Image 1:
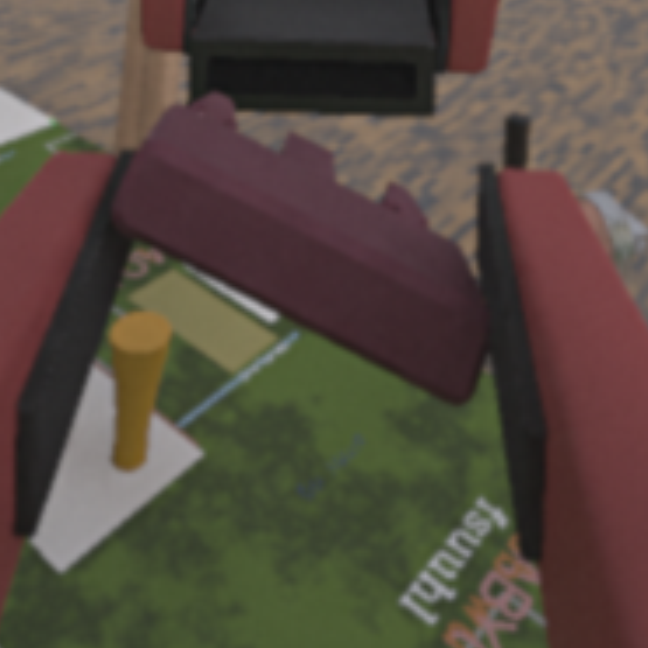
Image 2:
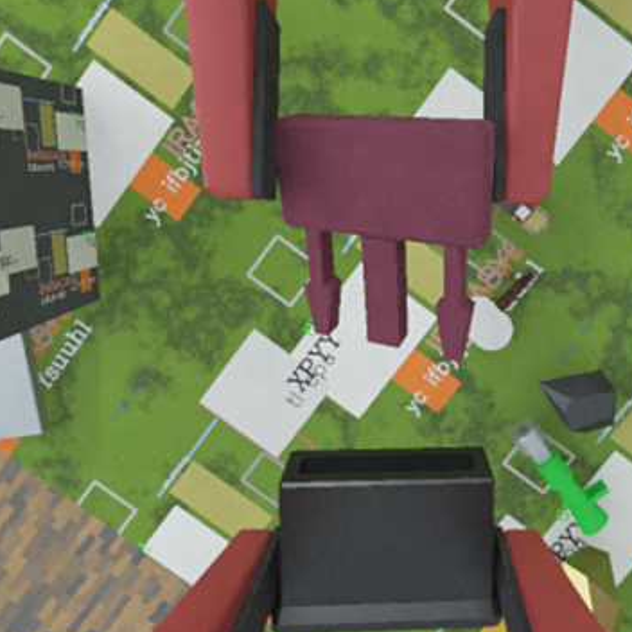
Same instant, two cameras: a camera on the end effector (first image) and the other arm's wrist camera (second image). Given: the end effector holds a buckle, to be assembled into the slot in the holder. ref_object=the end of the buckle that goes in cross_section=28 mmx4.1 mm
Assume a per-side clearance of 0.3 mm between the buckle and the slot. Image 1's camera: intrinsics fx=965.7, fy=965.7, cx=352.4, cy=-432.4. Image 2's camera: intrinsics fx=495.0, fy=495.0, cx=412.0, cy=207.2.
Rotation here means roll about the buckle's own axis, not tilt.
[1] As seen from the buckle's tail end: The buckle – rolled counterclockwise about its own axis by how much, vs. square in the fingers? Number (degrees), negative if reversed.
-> -22
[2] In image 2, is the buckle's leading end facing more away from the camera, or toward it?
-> away
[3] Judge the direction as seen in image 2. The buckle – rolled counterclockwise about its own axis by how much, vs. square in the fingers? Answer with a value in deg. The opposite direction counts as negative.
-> -22
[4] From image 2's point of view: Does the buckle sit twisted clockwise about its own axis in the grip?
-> yes
